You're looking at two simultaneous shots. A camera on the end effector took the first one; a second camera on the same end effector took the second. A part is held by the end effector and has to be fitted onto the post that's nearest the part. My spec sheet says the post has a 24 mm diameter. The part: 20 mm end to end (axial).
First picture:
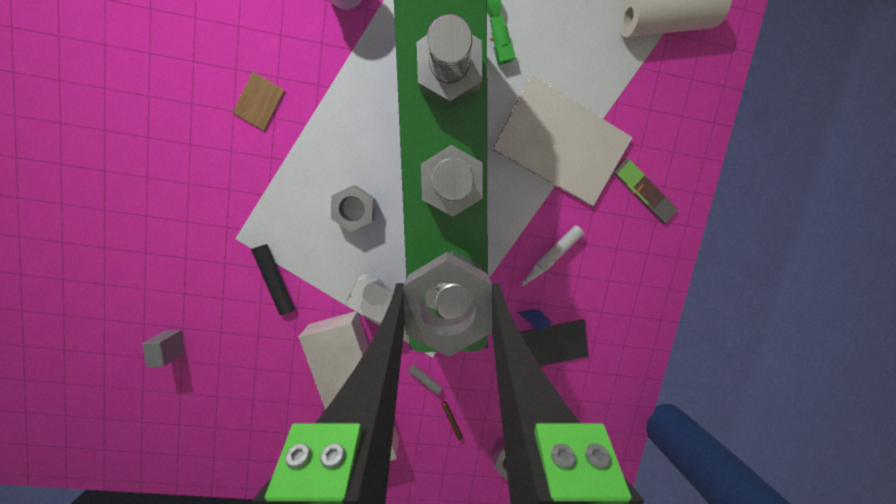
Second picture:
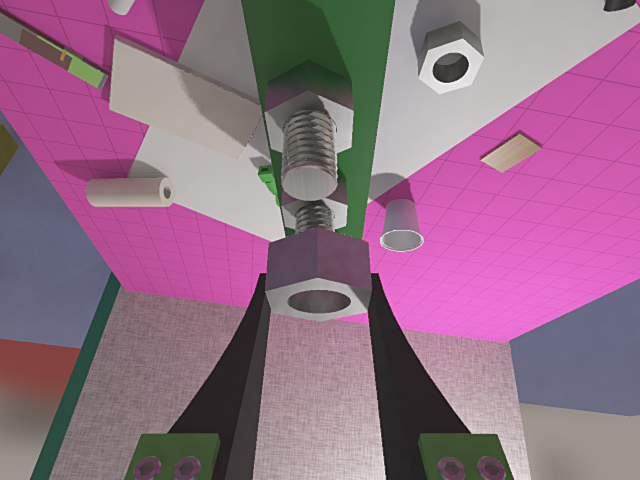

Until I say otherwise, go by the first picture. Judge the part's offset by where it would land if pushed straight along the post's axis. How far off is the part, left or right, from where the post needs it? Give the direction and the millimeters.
4 mm left
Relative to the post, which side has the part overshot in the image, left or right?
Left
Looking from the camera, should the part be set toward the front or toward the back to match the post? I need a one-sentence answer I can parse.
It should be set toward the back.
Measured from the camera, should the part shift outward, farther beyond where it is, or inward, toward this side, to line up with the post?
Outward
